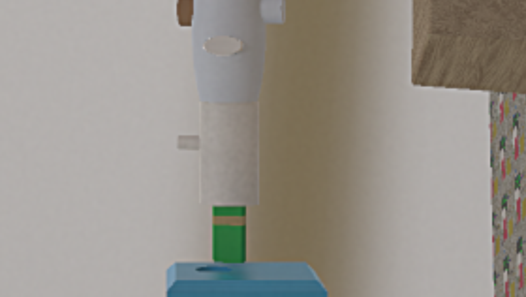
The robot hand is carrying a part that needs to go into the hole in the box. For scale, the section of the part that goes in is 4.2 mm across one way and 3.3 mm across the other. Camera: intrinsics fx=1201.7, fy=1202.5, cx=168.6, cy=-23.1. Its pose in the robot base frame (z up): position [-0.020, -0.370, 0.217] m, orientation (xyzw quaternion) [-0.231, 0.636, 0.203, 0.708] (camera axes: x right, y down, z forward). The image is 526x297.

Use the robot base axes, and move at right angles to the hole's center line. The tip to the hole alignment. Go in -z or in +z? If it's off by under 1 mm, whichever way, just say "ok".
+z
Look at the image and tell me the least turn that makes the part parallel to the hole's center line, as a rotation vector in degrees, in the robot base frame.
[0, 0, 0]
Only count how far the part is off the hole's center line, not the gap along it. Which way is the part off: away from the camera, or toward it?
away
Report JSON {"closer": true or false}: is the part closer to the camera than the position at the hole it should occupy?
{"closer": false}
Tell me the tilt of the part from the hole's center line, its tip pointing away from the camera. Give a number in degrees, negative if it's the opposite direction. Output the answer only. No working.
0.0
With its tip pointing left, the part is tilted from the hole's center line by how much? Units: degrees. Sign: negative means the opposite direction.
0.0
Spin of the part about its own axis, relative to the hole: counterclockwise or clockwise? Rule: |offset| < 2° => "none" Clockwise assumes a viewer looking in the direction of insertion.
clockwise
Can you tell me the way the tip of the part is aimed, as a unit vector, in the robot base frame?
[-0.63, 0.78, -0.07]
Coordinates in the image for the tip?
[229, 261]
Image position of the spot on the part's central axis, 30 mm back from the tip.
[228, 22]
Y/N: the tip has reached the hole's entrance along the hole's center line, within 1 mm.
yes
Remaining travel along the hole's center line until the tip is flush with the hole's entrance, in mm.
0 mm
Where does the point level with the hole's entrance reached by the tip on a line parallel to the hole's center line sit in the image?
[229, 265]
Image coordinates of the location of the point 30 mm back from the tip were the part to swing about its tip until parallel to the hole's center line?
[228, 22]
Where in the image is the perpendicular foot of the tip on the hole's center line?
[213, 265]
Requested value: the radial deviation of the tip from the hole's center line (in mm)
4 mm
